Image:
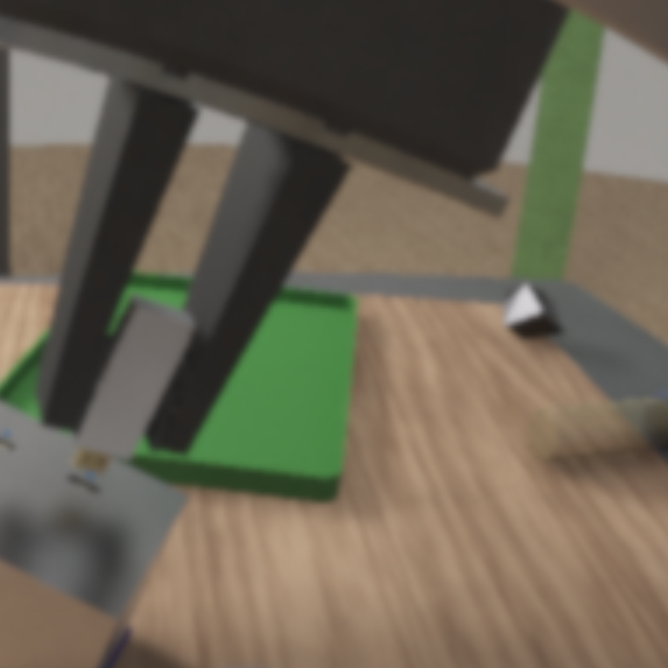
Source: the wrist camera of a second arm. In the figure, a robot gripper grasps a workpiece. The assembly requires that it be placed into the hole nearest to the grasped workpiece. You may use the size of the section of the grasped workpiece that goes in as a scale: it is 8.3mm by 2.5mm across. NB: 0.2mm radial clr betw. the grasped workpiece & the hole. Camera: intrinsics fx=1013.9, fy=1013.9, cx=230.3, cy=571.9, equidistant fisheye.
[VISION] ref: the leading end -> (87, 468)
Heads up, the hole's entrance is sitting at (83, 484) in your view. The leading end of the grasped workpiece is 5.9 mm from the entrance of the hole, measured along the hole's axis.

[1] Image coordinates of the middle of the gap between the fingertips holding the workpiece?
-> (108, 428)
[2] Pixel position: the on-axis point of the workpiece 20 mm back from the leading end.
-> (121, 396)
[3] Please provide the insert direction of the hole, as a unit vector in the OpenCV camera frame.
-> [-0.39, 0.72, 0.57]
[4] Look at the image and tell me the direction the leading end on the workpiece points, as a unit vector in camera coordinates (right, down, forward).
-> [-0.44, 0.76, 0.48]
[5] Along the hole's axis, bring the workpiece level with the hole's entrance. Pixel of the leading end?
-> (80, 488)
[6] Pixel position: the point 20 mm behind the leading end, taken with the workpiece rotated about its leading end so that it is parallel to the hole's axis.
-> (115, 398)
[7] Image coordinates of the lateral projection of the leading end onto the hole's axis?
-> (91, 464)
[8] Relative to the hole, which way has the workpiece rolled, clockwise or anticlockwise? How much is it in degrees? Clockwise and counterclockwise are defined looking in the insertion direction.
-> Hard to tell from this view: somewhere between 22° anticlockwise and 64° anticlockwise. A closer look or another angle would help.
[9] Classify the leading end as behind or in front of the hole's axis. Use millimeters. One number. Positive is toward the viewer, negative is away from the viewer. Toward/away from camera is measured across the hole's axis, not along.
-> 2.1
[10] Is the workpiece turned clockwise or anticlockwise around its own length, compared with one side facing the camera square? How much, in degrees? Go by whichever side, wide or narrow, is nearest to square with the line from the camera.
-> Can't tell exactly from this view: somewhere between 7° anticlockwise and 49° anticlockwise. I'd look again from closer, or from another side.
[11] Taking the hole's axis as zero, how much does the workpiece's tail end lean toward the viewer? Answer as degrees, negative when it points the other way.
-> -6
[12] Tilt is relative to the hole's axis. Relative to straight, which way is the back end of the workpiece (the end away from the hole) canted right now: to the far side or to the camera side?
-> Far side
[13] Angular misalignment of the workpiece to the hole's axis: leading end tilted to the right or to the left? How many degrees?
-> 3° left
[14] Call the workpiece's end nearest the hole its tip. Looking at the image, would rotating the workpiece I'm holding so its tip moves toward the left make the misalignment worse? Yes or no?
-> Yes
